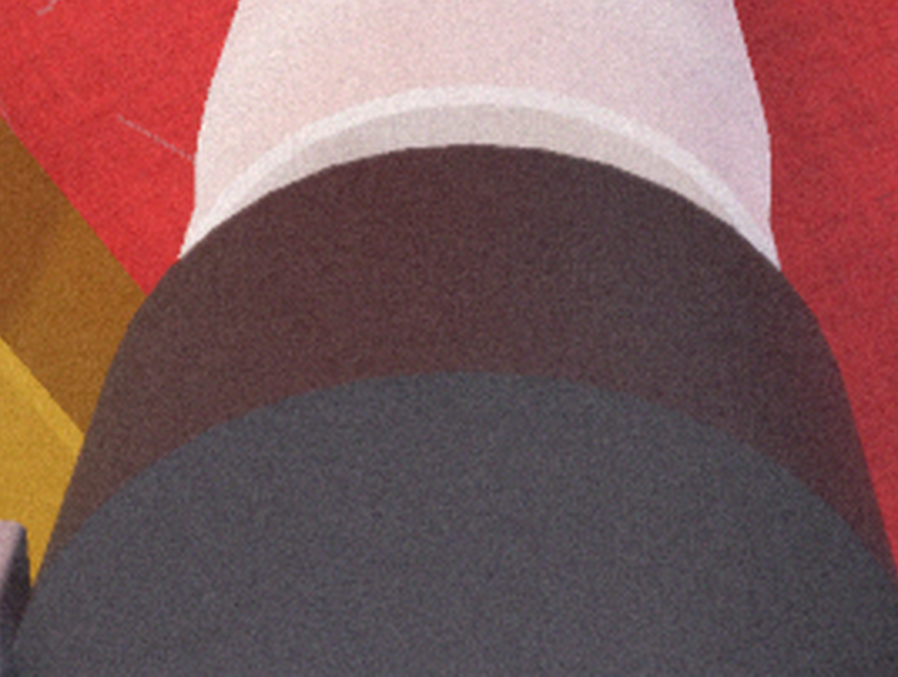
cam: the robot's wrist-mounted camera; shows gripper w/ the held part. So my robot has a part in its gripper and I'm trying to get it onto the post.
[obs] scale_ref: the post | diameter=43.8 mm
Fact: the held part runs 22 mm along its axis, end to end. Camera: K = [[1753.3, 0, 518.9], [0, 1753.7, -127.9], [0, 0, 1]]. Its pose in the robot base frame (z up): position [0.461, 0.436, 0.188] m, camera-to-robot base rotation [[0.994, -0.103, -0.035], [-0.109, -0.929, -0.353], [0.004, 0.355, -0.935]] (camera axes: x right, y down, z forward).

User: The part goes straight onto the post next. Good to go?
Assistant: Yes. It's lined up and straight, so push it straight on.
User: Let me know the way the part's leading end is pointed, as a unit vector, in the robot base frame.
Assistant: [0.00, 0.00, -1.00]
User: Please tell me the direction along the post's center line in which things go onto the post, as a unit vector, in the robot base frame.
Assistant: [0.00, 0.00, -1.00]
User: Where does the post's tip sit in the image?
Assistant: (478, 375)
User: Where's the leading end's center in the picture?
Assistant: (475, 473)
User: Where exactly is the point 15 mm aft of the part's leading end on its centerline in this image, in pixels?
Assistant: (470, 657)
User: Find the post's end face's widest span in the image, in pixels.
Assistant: 610 px
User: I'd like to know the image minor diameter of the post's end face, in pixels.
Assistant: 507 px
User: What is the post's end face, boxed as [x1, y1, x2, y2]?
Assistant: [174, 104, 783, 614]
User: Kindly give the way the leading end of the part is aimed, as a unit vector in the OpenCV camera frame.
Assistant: [0.00, -0.35, 0.93]
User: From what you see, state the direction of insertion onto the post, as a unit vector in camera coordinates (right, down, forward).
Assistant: [0.00, -0.35, 0.93]
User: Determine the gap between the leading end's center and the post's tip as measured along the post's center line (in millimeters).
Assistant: 10.1 mm
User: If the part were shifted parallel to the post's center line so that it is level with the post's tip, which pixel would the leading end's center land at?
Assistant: (478, 374)
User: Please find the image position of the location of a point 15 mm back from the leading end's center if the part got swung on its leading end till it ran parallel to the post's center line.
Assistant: (470, 657)
